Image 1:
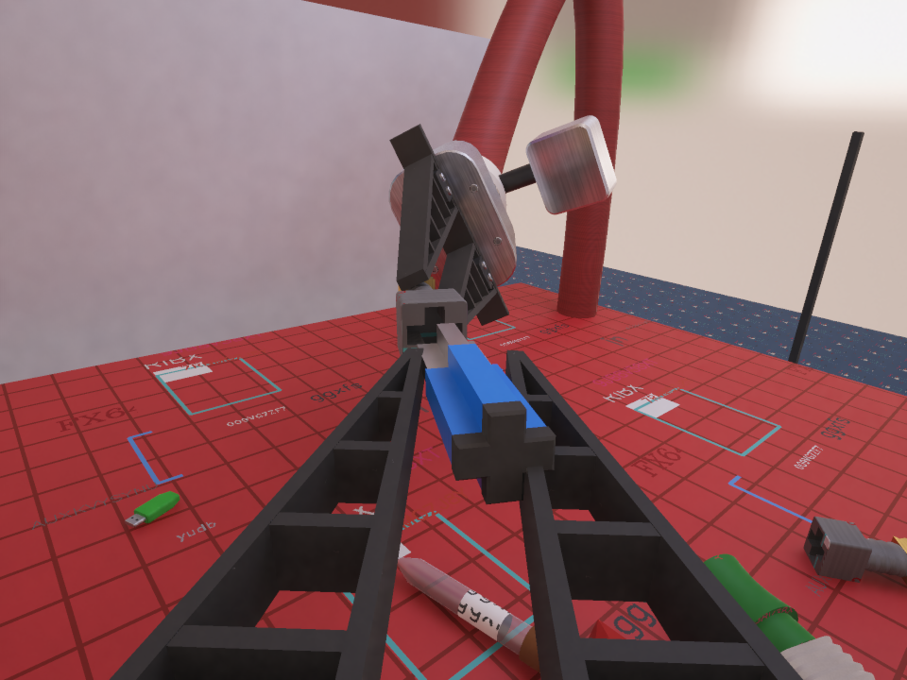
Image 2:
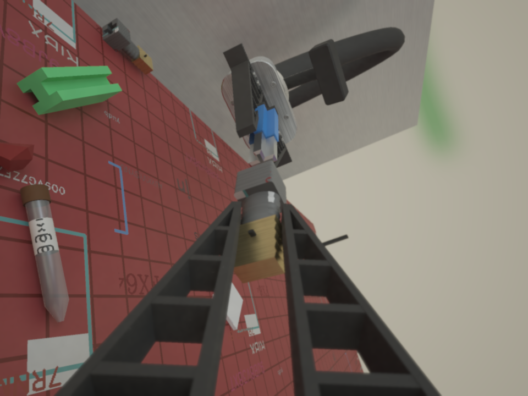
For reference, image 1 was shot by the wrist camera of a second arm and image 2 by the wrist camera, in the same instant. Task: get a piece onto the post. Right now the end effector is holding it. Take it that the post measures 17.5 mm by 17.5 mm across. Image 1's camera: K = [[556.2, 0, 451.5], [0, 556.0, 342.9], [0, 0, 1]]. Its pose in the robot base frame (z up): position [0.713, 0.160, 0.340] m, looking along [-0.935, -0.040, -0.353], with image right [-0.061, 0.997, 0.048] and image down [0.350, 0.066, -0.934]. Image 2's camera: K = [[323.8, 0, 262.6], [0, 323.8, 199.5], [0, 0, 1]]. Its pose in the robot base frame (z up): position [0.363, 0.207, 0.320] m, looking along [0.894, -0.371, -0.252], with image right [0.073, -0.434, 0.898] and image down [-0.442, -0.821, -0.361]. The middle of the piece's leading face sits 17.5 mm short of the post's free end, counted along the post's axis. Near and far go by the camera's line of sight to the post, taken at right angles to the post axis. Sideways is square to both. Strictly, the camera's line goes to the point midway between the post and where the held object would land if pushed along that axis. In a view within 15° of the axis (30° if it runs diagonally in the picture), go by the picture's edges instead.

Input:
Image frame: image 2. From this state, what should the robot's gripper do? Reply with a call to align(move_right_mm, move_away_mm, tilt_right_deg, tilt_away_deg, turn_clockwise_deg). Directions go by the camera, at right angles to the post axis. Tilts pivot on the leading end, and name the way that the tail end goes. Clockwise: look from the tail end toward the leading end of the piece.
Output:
align(0.0, -0.3, 0, 0, 0)
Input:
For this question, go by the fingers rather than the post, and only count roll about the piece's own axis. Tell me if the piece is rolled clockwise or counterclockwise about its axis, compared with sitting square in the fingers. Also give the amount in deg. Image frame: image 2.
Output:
Counterclockwise, 26°
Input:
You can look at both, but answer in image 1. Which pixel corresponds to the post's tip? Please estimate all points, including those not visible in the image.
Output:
(444, 349)
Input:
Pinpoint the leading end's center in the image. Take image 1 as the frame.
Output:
(435, 334)
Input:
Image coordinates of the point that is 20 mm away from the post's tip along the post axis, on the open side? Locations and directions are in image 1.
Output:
(434, 331)
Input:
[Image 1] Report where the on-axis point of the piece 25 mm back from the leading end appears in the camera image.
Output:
(424, 315)
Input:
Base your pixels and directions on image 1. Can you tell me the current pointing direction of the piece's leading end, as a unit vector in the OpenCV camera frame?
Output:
[0.19, 0.29, -0.94]
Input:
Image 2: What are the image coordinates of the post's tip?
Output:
(262, 163)
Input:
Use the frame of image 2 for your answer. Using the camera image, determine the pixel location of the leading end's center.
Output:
(261, 180)
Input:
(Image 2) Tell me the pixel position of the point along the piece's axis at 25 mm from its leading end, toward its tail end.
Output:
(260, 209)
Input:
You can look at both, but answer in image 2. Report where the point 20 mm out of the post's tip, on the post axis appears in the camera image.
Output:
(261, 182)
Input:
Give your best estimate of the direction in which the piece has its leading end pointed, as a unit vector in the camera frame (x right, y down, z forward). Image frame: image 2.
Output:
[0.02, -0.65, 0.76]
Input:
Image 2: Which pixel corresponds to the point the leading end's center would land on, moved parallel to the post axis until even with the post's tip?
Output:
(262, 163)
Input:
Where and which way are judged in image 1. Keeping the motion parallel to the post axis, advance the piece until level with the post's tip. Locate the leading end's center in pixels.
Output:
(443, 350)
